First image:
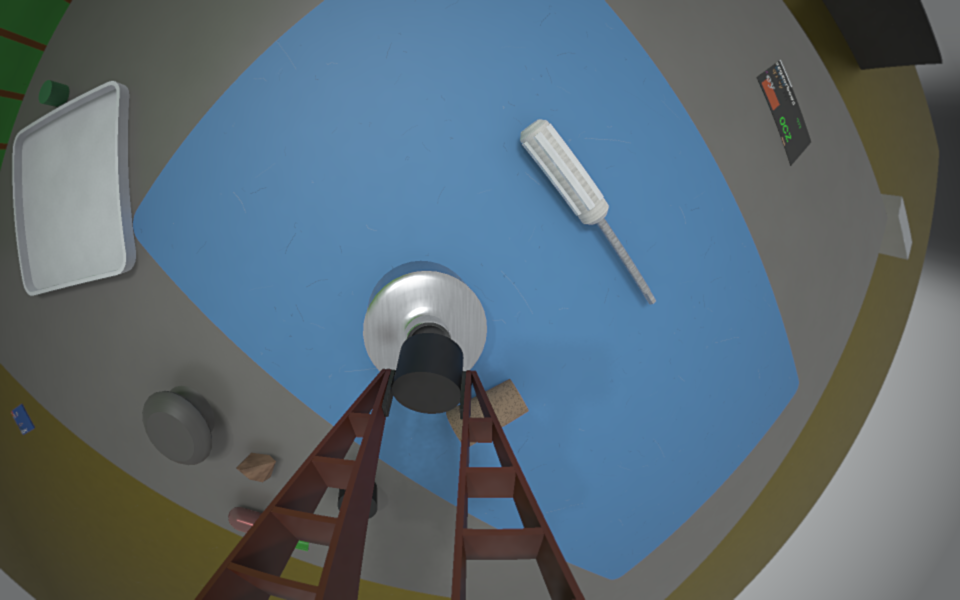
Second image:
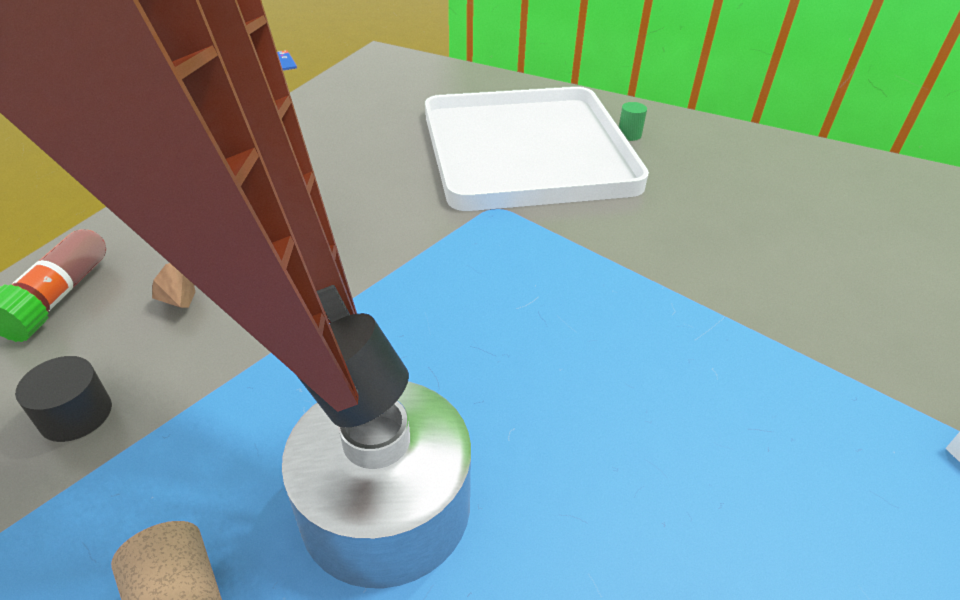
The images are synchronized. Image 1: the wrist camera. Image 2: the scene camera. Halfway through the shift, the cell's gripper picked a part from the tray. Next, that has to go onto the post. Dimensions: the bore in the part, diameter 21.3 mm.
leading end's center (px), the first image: (431, 355)
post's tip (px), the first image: (428, 344)
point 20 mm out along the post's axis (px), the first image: (433, 362)
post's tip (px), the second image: (373, 421)
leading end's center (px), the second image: (369, 394)
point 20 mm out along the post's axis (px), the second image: (367, 377)
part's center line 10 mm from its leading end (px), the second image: (351, 369)
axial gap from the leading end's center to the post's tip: 13 mm
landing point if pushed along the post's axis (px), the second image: (373, 421)
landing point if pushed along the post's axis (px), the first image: (428, 344)

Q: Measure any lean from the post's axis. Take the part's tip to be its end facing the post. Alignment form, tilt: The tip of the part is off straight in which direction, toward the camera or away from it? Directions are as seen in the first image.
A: The tip is off straight by 22° toward the camera.

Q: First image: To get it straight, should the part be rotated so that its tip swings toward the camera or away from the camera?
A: Away from the camera
